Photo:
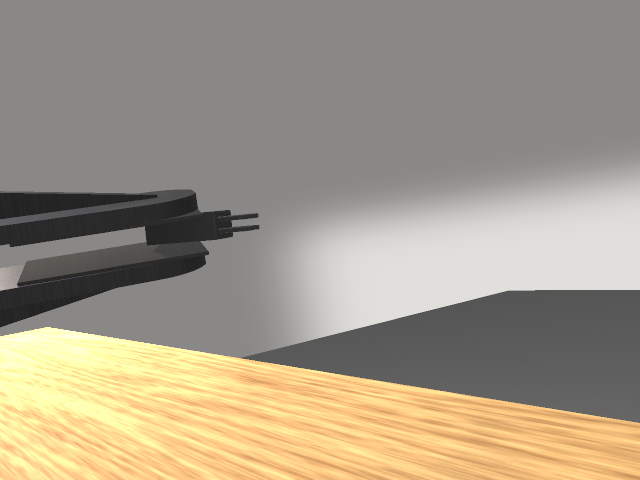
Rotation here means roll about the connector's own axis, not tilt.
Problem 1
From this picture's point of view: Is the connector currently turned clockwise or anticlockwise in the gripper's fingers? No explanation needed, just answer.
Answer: Clockwise
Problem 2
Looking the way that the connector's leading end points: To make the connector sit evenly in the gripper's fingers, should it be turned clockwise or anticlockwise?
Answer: Clockwise
